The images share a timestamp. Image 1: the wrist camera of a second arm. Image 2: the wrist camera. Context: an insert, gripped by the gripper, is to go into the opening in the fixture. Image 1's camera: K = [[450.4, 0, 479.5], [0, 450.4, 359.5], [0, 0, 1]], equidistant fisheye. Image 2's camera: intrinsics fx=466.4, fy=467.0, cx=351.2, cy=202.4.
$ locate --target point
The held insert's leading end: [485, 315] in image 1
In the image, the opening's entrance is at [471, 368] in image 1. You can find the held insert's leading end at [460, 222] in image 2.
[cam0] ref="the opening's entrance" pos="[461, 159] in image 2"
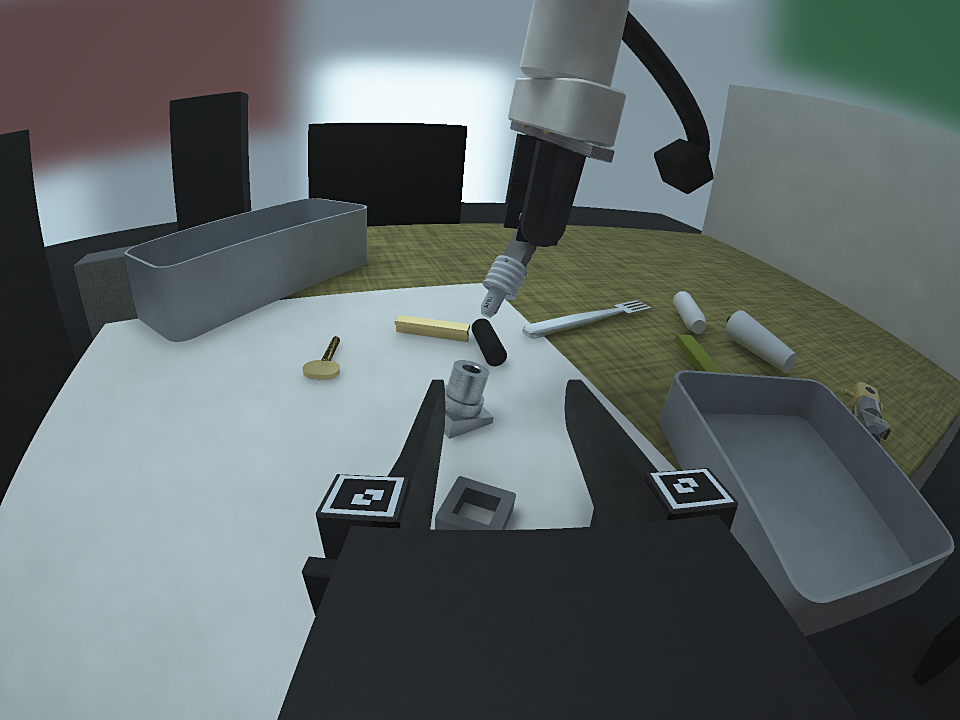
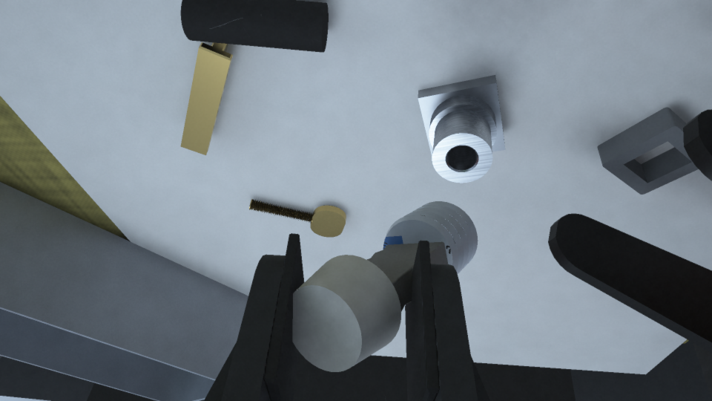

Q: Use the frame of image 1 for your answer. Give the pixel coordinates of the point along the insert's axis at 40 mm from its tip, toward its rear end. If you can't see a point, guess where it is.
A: [519, 251]
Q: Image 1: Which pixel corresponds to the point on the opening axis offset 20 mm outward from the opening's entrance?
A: [482, 334]
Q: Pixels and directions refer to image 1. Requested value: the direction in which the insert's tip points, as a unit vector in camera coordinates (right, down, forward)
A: [-0.46, 0.88, -0.14]
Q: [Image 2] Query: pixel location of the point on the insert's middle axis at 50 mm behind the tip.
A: [378, 285]
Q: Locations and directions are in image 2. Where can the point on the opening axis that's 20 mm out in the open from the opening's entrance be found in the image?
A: [461, 195]
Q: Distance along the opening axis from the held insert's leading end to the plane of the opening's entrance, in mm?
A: 30.3 mm
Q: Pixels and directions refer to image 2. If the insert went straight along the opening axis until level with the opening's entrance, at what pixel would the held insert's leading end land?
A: [461, 163]
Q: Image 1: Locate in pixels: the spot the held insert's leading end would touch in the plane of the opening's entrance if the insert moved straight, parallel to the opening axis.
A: [469, 368]
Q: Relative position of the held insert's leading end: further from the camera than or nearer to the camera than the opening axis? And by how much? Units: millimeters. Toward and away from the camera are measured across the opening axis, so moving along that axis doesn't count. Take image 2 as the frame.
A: Further, 1.6 mm
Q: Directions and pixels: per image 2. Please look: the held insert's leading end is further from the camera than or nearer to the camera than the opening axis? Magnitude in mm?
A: Further, 1.6 mm
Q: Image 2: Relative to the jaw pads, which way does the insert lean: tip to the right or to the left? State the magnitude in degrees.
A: Right, 29°
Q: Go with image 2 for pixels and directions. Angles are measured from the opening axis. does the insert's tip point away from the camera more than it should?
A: yes
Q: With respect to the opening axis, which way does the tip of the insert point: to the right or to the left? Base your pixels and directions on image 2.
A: Right
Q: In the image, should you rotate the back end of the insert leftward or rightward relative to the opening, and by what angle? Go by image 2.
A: Rightward, 18°
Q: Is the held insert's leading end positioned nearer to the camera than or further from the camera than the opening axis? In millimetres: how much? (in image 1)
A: Nearer, 0.8 mm
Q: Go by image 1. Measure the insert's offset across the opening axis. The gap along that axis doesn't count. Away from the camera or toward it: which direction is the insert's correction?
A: Away from the camera.
